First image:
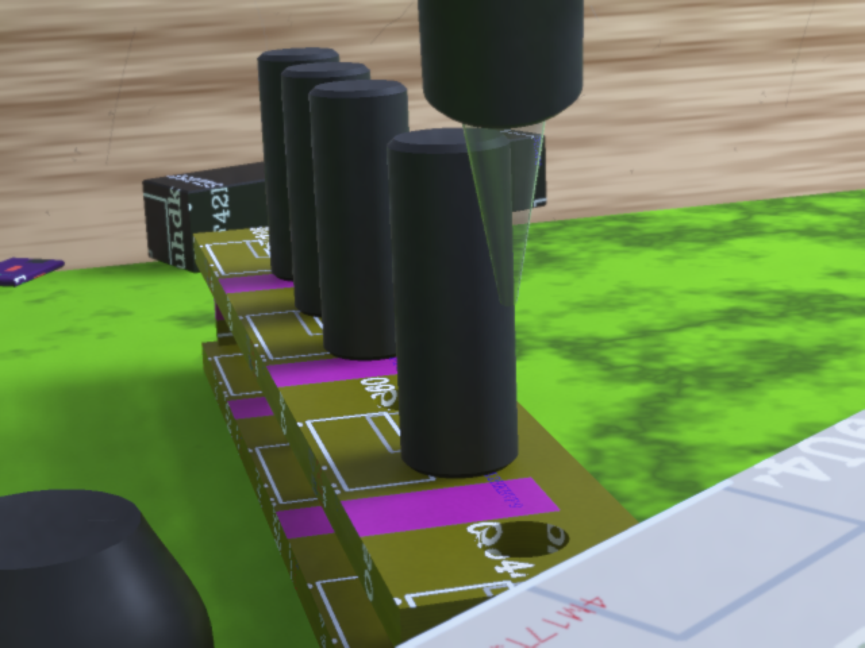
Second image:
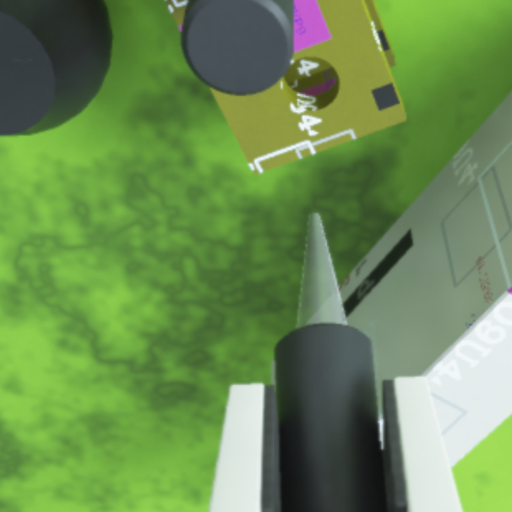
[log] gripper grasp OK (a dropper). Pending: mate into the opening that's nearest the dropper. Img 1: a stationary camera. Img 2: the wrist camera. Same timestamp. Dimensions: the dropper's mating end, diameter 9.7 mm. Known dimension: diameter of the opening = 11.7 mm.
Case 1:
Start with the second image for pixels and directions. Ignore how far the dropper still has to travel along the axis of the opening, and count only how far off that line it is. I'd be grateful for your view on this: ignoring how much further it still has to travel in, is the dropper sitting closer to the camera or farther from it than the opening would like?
farther
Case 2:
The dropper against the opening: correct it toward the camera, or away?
toward the camera
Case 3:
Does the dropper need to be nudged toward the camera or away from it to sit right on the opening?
Toward it
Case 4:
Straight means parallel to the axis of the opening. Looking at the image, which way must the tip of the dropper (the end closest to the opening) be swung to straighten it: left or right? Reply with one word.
right
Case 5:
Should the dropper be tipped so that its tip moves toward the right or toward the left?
Its tip should move toward the right.
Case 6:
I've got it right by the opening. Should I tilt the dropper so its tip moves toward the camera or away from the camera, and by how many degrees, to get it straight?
Tip away from the camera, 21°
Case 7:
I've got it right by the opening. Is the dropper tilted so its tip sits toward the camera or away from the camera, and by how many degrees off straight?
Tip toward the camera, 21°
